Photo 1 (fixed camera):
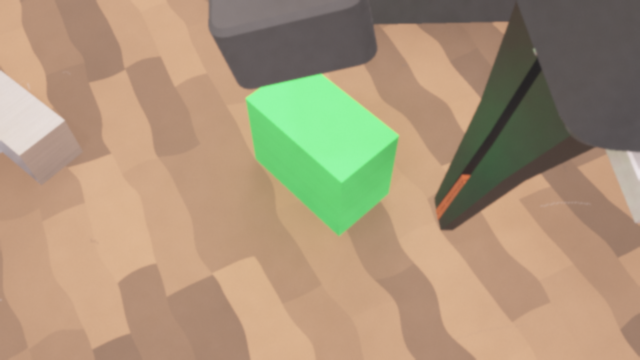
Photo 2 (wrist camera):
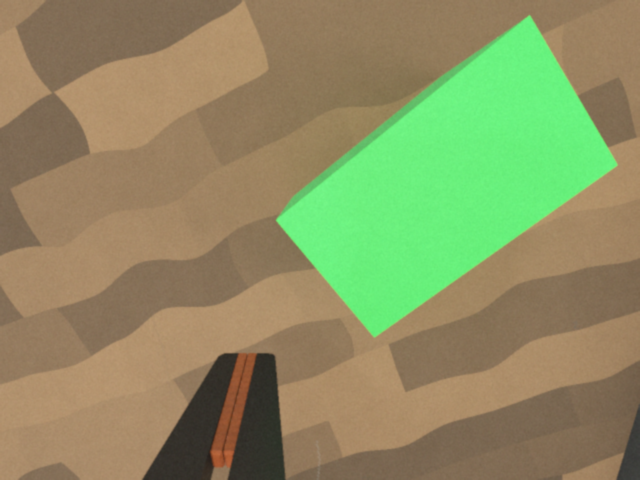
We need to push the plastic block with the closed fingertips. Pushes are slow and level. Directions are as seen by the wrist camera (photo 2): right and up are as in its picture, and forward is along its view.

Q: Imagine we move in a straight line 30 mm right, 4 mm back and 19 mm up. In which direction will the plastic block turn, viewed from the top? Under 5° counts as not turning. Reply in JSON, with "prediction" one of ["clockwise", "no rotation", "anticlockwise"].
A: {"prediction": "anticlockwise"}

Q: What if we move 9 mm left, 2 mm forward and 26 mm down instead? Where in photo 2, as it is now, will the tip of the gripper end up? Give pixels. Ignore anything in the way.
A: (215, 453)

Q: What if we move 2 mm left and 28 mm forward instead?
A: (260, 330)

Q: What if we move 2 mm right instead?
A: (255, 358)
